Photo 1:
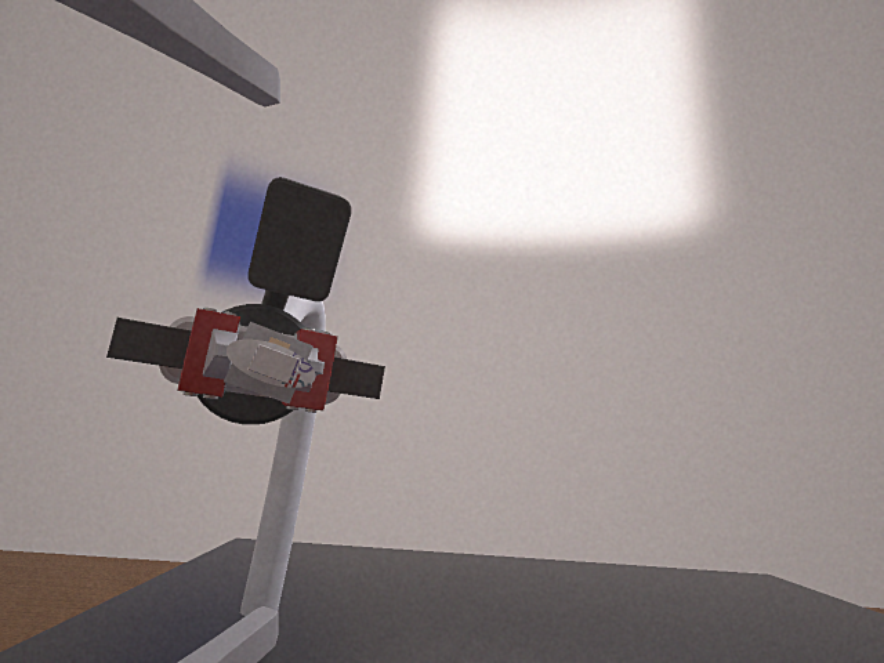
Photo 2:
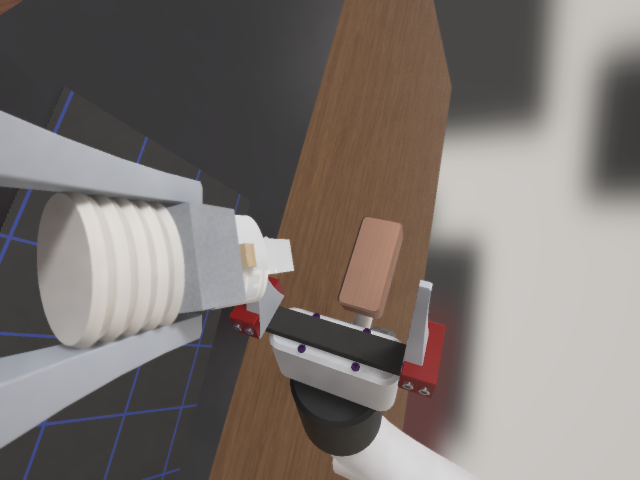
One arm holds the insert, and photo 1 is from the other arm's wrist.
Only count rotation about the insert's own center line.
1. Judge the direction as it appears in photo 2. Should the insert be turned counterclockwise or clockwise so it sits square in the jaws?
clockwise
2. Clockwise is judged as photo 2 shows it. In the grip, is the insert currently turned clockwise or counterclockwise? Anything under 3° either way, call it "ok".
counterclockwise
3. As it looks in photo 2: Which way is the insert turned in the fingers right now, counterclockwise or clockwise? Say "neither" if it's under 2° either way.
counterclockwise
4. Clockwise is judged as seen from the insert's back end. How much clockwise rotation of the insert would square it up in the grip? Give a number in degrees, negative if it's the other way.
10.7
